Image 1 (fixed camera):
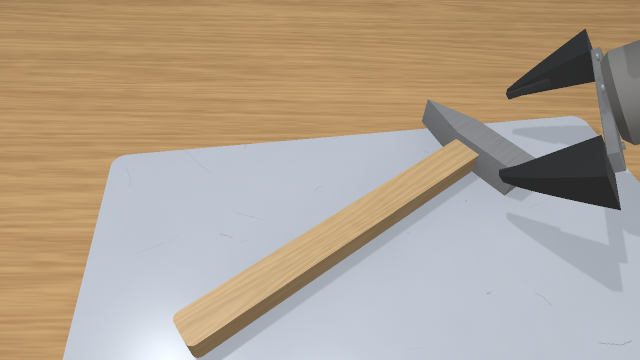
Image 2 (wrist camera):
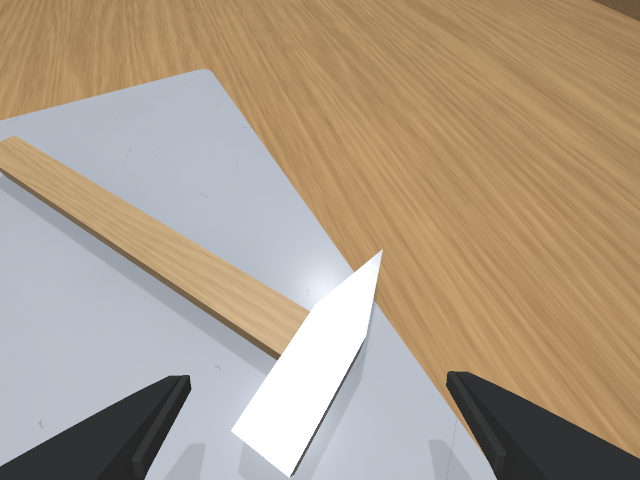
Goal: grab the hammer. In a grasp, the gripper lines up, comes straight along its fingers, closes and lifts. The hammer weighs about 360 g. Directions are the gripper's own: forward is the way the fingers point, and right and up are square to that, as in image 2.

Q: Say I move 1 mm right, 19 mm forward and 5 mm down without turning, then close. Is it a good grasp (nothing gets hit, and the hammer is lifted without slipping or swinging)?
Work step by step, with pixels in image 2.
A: Open fingertips: (214, 358) and (428, 355)
Their height above the table: 17 mm
Way in: clear.
The fingers overlap it by 14 mm from their tips.
Width at the pads: 36 mm
Once gripped, the pads press on it about 25° from head-on.
Weight: about 360 g
Center of mass: (285, 337)
That's more twist than the pads can resist.
Answer: No

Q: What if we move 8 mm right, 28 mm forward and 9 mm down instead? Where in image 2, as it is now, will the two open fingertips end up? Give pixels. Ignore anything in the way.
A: (237, 354) and (436, 351)
